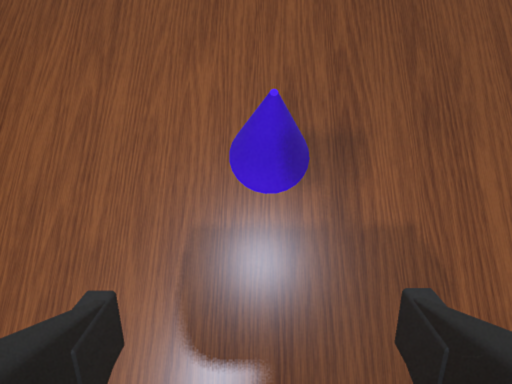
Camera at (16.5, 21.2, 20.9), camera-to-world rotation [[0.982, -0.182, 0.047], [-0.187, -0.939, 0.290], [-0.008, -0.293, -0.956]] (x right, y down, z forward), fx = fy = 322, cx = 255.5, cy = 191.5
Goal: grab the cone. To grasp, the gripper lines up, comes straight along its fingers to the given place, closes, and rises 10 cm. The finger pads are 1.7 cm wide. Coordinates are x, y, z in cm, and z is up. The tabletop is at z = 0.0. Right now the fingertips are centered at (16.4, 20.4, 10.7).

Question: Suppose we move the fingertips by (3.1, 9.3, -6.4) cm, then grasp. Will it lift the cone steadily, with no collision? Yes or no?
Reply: Yes

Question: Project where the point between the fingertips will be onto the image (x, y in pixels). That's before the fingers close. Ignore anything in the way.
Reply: (280, 128)

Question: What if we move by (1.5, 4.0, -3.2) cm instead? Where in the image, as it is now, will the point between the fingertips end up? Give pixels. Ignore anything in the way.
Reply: (276, 207)

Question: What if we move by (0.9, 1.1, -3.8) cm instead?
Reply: (274, 278)
